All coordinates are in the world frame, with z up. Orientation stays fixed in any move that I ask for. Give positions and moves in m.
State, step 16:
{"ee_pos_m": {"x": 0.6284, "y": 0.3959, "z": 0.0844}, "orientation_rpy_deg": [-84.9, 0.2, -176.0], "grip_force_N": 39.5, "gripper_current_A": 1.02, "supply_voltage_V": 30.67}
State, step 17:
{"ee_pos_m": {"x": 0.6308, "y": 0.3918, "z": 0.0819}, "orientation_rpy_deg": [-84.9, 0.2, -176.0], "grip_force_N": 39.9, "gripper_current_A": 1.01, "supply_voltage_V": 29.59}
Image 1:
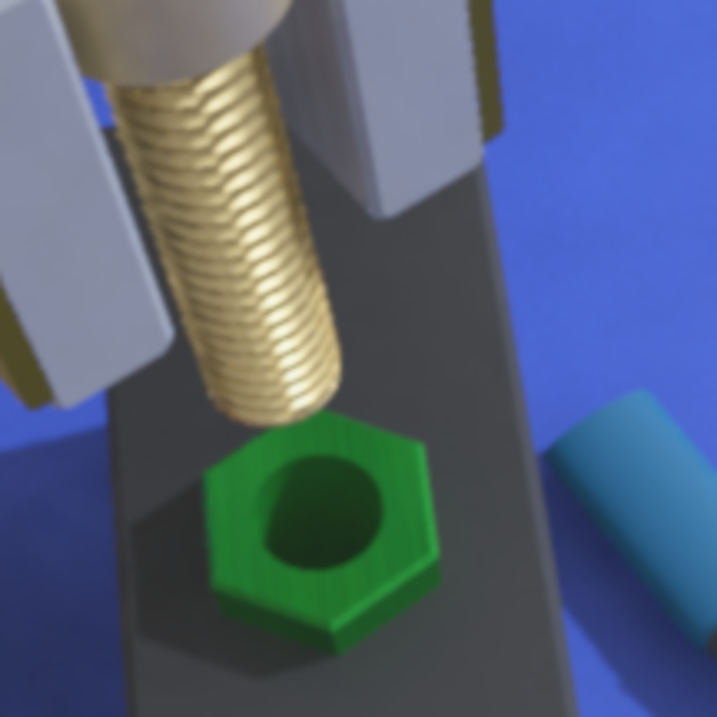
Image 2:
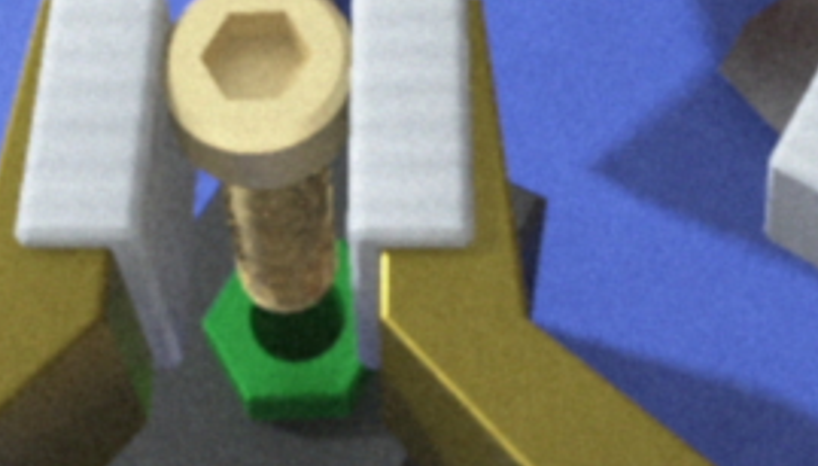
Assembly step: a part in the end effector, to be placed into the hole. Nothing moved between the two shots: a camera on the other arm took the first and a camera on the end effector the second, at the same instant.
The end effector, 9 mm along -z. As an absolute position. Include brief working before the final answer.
Now at {"x": 0.6308, "y": 0.3918, "z": 0.0819}
Move by {"x": 0.0000, "y": 0.0000, "z": -0.0090}
x: 0.6308 + 0.0000 = 0.6308
y: 0.3918 + 0.0000 = 0.3918
z: 0.0819 - 0.0090 = 0.0729
Answer: {"x": 0.6308, "y": 0.3918, "z": 0.0729}
